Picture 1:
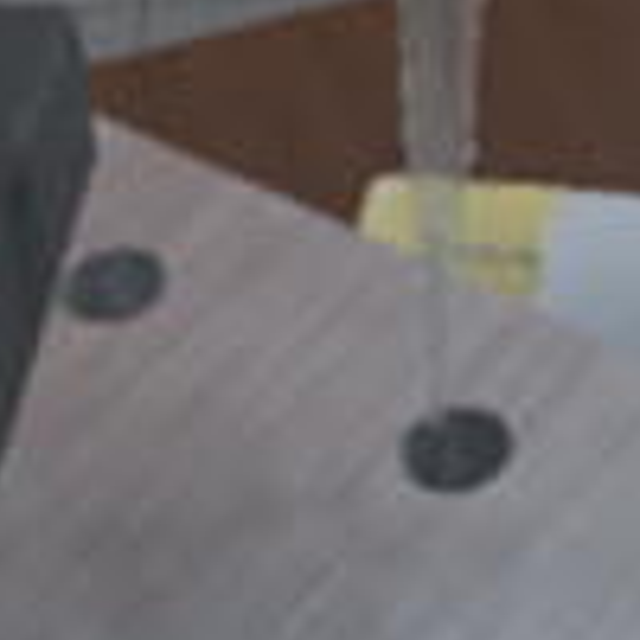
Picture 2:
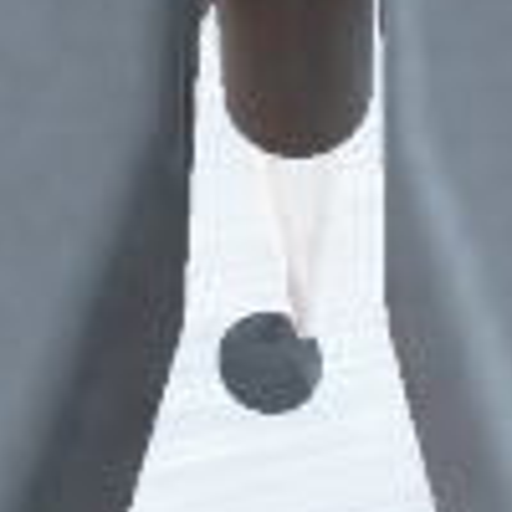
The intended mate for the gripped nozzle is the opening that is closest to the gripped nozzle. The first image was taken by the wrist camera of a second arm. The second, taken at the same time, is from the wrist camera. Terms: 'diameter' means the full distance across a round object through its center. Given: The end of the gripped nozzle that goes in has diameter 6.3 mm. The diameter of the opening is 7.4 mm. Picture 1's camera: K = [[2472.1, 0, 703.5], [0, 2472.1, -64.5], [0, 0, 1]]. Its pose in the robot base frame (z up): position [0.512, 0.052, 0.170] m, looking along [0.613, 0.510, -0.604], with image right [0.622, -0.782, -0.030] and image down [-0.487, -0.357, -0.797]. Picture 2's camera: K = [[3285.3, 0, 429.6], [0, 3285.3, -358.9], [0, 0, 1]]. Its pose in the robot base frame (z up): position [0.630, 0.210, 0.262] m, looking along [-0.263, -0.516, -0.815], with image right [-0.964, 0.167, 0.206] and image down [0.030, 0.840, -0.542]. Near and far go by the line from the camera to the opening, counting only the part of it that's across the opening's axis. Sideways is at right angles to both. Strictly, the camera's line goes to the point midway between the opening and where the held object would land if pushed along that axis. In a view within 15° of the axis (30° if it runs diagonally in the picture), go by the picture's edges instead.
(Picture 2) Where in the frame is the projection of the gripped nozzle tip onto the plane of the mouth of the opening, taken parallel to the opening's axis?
(293,353)

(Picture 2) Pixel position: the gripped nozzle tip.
(304,330)

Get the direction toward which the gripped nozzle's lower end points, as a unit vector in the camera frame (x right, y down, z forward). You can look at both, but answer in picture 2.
[-0.02, 0.49, 0.87]

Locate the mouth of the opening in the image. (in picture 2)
(270,362)

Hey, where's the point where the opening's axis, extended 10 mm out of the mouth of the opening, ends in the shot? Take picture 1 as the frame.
(441,339)

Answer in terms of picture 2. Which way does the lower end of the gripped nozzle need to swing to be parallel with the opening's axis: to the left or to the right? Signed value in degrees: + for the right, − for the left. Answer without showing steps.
-8

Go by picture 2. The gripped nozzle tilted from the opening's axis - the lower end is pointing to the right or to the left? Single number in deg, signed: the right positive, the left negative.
8

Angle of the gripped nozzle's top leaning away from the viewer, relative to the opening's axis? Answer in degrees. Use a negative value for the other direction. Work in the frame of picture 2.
-8

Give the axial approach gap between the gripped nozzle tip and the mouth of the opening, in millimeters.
4.3 mm

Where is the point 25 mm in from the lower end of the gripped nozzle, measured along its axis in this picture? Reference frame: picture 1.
(439,75)

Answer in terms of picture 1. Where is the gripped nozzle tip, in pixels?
(437,423)

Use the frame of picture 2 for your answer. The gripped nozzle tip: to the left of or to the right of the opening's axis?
right

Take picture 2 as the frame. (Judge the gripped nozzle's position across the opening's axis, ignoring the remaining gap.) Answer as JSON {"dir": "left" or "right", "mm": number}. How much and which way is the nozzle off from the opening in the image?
{"dir": "right", "mm": 1.2}

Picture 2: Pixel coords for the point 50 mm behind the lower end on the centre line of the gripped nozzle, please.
(296,50)

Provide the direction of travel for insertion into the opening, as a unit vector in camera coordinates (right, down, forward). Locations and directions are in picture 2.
[-0.21, 0.54, 0.81]

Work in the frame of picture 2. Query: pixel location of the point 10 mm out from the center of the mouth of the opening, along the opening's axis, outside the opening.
(295,307)

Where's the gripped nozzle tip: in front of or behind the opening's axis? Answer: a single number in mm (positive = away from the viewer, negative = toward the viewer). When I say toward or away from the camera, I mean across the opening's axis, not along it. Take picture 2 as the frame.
1.3

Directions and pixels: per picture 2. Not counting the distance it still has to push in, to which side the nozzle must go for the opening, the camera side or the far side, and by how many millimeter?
To the camera side, 1.3 mm.

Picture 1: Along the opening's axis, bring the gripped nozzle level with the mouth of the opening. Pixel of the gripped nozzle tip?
(443,469)

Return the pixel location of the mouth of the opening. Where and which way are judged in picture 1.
(456,448)

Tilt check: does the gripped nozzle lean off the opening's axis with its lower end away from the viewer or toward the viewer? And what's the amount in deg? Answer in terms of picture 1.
toward, 9 deg

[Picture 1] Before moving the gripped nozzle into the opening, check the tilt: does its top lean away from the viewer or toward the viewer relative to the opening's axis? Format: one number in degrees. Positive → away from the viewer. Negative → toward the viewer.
9

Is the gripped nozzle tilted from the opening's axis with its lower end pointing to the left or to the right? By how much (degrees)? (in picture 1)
left, 7 deg

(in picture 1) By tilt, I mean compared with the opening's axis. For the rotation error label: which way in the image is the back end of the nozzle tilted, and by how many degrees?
Right, 7°
